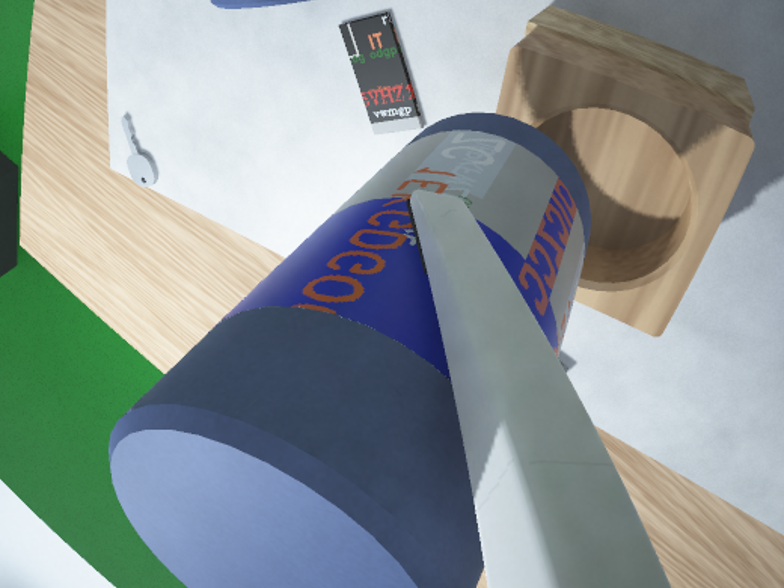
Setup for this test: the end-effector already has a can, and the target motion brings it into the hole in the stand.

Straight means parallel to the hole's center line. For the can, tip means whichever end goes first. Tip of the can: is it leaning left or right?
Left.
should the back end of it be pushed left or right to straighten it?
left
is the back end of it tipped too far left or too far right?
right
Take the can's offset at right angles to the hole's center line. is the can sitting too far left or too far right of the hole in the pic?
too far left
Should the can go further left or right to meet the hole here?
right
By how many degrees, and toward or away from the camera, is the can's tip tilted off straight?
3 degrees, away from the camera.
